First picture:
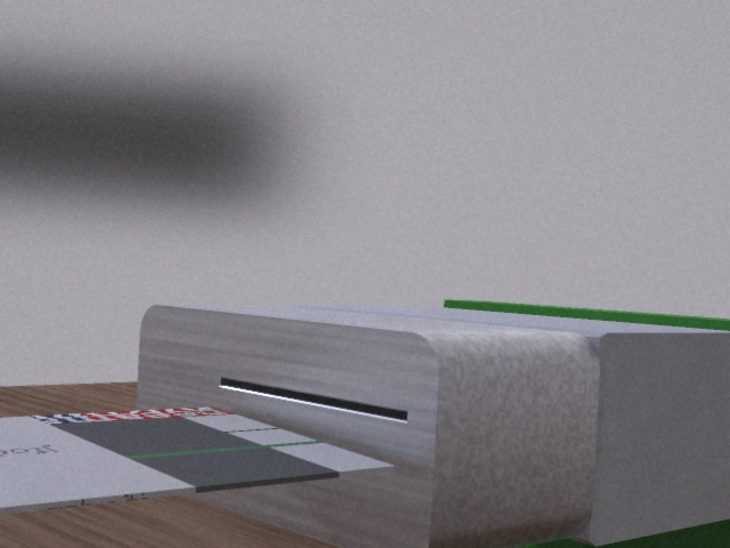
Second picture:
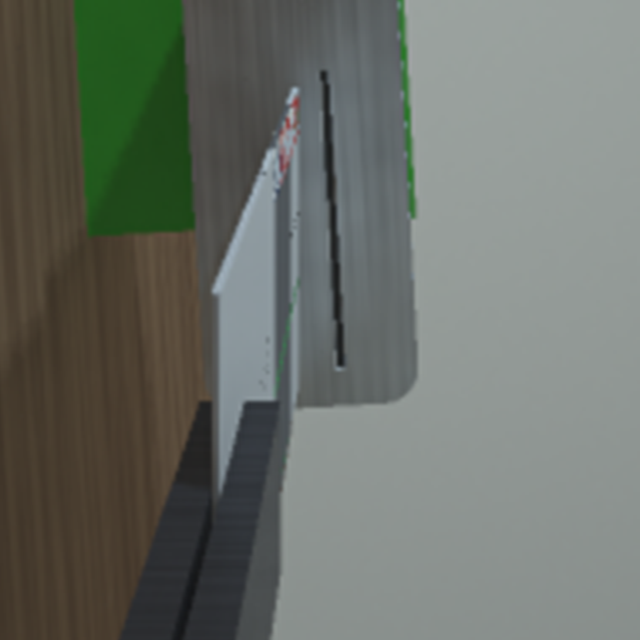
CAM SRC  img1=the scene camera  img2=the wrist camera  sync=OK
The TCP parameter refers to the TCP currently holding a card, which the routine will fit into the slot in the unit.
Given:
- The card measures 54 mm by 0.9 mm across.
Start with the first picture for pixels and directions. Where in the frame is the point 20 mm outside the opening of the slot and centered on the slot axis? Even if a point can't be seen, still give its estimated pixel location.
(214, 401)

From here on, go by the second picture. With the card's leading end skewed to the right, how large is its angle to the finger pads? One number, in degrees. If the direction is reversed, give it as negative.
0

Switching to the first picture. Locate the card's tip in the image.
(295, 435)

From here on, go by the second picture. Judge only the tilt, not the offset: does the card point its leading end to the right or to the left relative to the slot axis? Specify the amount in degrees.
0°

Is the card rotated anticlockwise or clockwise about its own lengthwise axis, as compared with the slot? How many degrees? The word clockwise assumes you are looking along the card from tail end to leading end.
clockwise, 3°

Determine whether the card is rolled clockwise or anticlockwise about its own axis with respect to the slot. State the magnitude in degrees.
clockwise, 3°

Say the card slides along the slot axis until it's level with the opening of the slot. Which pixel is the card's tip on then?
(296, 231)

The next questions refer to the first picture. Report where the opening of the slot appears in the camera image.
(303, 397)

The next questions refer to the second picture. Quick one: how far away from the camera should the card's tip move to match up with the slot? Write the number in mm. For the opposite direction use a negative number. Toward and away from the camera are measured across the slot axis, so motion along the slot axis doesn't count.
-3.3

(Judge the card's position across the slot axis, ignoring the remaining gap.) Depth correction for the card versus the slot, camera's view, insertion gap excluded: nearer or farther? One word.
nearer

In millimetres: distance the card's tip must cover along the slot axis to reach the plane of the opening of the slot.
2.9 mm

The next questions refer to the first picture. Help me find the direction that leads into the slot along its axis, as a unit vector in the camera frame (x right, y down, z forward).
[0.74, 0.03, 0.67]

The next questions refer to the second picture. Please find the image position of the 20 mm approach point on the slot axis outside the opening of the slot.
(326, 264)

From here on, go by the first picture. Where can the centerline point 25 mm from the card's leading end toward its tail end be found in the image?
(178, 444)

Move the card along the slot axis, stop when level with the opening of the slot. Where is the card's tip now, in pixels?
(308, 434)

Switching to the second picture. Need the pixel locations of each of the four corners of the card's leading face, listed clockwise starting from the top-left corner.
(292, 95), (297, 95), (297, 379), (292, 379)

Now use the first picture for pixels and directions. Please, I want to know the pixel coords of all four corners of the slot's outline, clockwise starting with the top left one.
(222, 378), (402, 411), (402, 420), (221, 385)

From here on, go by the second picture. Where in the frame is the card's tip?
(295, 237)

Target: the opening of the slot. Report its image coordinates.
(332, 219)

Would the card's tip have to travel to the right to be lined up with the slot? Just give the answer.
yes
